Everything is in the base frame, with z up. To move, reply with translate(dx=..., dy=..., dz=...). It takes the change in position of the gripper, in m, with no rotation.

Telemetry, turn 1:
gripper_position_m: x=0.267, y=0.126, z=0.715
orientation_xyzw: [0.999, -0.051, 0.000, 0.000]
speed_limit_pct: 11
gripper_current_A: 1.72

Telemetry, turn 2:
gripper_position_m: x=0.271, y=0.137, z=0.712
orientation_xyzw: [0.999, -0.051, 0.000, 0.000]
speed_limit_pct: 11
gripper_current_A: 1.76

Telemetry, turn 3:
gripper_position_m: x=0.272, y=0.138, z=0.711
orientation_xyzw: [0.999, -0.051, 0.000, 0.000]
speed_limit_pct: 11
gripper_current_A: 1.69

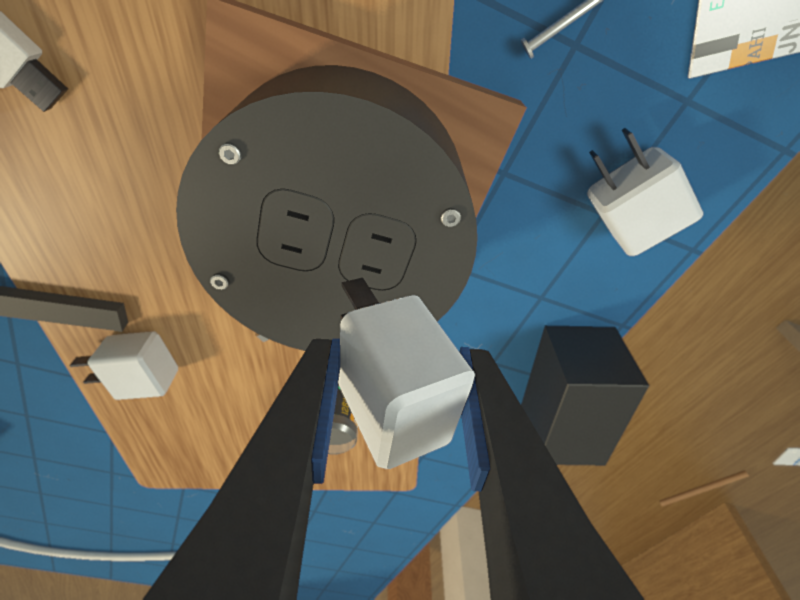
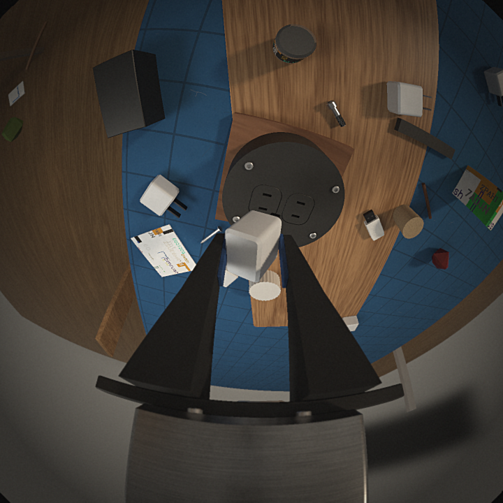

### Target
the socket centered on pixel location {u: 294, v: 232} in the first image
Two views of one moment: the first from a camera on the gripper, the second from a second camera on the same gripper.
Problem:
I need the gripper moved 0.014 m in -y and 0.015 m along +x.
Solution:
translate(dx=0.015, dy=-0.014, dz=0.000)
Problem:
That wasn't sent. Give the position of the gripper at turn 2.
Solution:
x=0.271, y=0.137, z=0.712
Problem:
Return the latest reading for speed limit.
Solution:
11%
